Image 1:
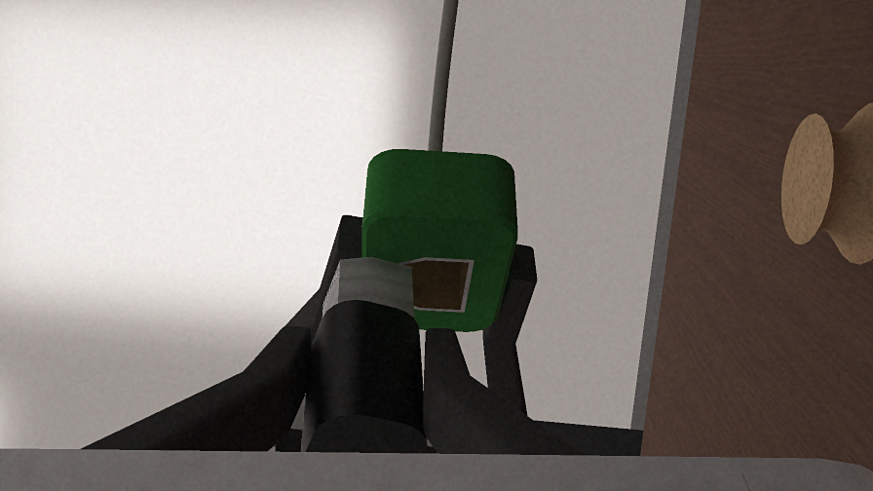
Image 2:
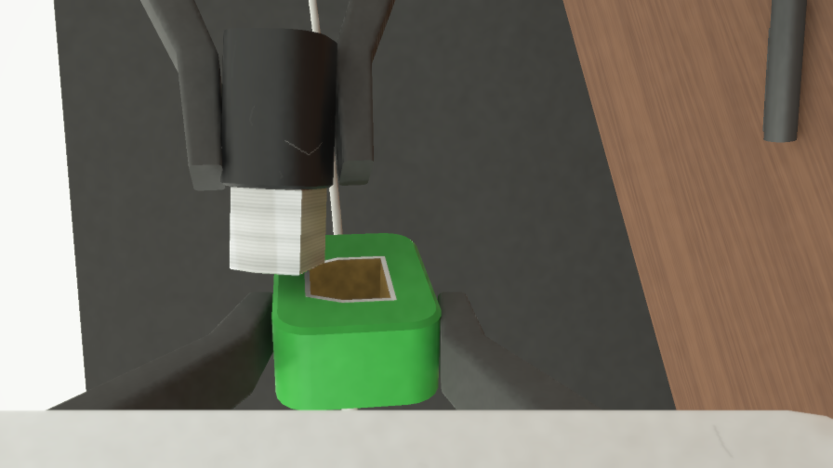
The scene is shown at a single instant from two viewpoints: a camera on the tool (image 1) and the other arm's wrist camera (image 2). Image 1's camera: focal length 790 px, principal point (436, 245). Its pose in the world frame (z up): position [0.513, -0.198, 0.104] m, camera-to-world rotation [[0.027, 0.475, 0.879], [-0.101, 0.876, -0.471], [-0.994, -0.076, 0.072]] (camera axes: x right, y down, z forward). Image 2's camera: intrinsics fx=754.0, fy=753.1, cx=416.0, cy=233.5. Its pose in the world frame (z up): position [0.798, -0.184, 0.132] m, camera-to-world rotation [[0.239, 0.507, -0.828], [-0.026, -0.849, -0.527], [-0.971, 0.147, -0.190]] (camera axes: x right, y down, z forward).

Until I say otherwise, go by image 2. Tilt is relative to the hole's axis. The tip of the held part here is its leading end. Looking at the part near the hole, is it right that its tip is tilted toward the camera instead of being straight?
Yes
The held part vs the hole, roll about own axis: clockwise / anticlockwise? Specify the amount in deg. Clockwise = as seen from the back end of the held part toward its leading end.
17.2° clockwise
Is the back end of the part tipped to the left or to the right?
right
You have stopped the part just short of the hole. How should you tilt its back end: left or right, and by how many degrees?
Left, 3.2°
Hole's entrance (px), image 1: (429, 285)
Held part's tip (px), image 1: (364, 289)
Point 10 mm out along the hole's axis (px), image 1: (428, 324)
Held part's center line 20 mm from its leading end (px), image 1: (364, 355)
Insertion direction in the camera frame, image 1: [0.02, -0.80, 0.60]
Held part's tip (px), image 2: (276, 266)
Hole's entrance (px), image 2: (347, 278)
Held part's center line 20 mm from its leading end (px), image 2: (279, 167)
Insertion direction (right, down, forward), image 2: [-0.03, 0.92, 0.38]
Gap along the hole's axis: 2.8 mm
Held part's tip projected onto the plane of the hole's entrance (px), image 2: (277, 279)
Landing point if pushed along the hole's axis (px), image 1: (365, 279)
